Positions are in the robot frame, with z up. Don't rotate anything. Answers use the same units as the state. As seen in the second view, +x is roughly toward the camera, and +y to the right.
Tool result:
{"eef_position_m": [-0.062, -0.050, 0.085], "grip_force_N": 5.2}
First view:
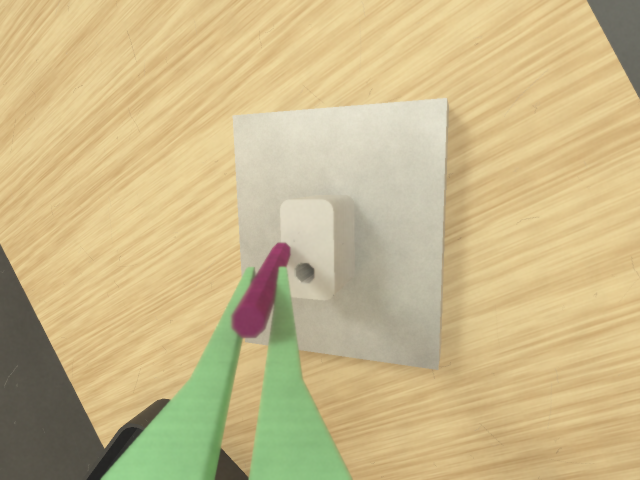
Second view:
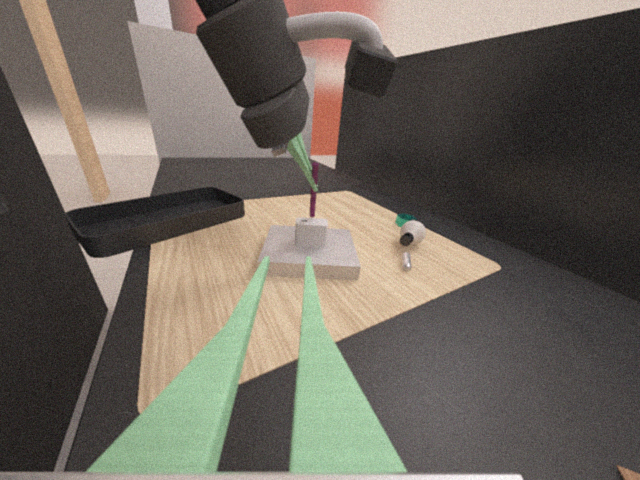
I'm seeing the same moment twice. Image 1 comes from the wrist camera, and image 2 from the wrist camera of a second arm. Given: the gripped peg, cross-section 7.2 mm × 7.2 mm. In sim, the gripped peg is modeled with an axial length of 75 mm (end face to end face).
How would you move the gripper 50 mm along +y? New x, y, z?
[-0.062, 0.000, 0.085]
